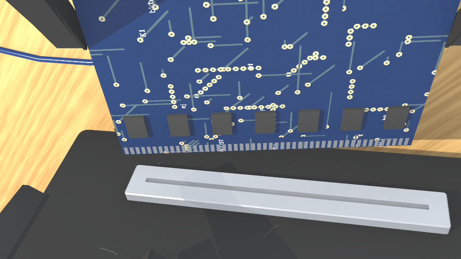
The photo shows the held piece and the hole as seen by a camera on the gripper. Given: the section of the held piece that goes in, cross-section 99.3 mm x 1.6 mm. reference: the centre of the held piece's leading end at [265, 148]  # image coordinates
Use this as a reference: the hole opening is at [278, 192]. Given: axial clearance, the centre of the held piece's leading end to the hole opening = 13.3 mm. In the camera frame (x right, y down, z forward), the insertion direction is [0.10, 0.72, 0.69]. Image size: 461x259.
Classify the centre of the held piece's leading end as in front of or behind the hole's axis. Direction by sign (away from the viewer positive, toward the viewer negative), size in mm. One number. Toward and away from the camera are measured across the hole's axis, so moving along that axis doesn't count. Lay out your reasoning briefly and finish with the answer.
Leading end at [265, 148], hole at [278, 192]
Gap along the axis ≈ 13.3 mm
Pushed straight in, it lands at [267, 173]
Its miss has a component of 19.5 px away from the viewer
Scale that way ≈ 2.15 px/mm
Offset = 19.5 / 2.15 = 9.1 mm
Answer: 9.1
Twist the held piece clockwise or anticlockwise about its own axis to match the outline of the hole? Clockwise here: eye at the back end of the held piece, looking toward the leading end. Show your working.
Across its leading end, its midline runs from [131, 153] to [402, 144]
Matched to the hole, that would run from [137, 133] to [406, 165]
So it's rolled about 11° anticlockwise
Answer: clockwise
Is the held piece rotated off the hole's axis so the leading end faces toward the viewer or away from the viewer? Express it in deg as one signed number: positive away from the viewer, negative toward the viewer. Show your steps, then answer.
Leading end at [265, 148]
50 mm back along its center line: [266, 30]
If it were straight, that would be at [257, 24]
The difference has a component of 7.0 px toward the viewer
At about 1.97 px/mm, that's 7.0 / 1.97 = 3.6 mm
Its back end leans asin(3.6 / 50) = 4° that way, so its leading end points away from the viewer
Answer: 4
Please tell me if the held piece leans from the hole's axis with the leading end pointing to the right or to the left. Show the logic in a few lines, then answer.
Leading end at [265, 148]
50 mm back along its center line: [266, 30]
If it were straight, that would be at [257, 24]
The difference has a component of 8.6 px to the right
At about 3.65 px/mm, that's 8.6 / 3.65 = 2.4 mm
Its back end leans asin(2.4 / 50) = 3° that way, so its leading end points to the left
Answer: left
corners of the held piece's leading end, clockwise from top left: [132, 151], [402, 142], [403, 145], [131, 154]
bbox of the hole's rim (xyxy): [150, 178, 422, 209]
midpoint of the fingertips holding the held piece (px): [265, 38]
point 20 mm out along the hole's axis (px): [276, 153]
